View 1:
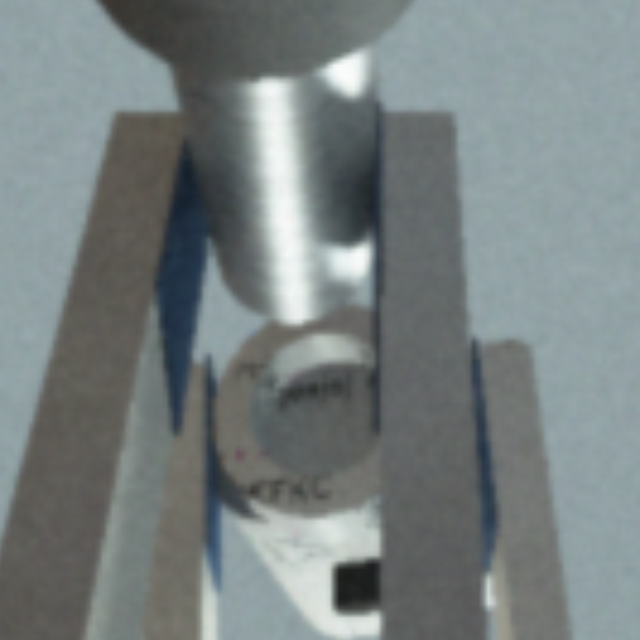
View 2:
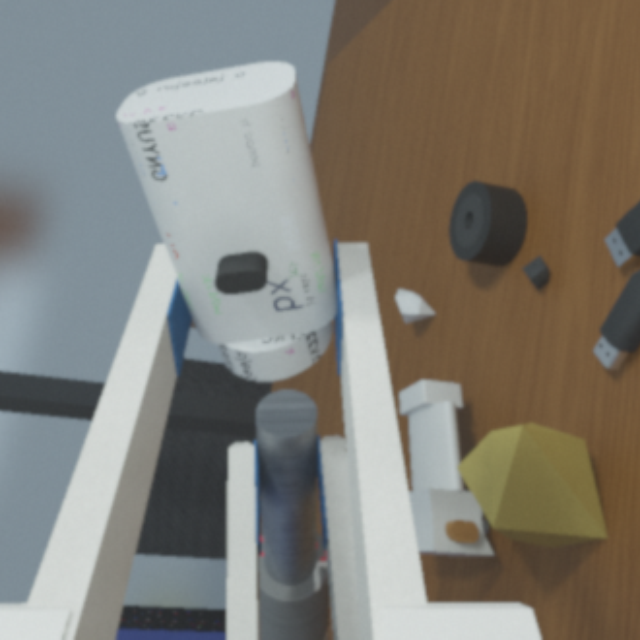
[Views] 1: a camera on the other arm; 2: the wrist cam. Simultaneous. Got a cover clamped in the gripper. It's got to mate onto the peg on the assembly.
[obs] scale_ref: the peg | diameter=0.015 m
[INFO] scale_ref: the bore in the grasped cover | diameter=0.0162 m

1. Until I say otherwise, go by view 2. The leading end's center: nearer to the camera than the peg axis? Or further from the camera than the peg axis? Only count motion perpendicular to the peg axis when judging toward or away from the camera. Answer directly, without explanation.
Nearer
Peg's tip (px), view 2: [286, 412]
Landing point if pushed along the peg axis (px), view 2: [279, 436]

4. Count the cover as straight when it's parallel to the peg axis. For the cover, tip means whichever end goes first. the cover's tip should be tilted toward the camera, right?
yes

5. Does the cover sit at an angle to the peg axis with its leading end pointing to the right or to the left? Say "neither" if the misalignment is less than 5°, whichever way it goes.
Right

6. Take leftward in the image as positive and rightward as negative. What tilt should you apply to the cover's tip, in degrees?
10°
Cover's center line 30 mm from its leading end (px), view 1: [368, 496]
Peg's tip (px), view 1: [294, 244]
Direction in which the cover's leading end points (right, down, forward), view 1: [-0.15, -0.61, -0.78]
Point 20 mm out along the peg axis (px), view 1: [302, 313]
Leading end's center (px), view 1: [321, 403]
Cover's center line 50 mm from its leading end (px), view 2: [216, 124]
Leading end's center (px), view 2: [275, 334]
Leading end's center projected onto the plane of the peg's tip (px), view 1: [313, 317]

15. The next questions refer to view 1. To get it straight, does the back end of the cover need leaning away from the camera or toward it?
Away from the camera
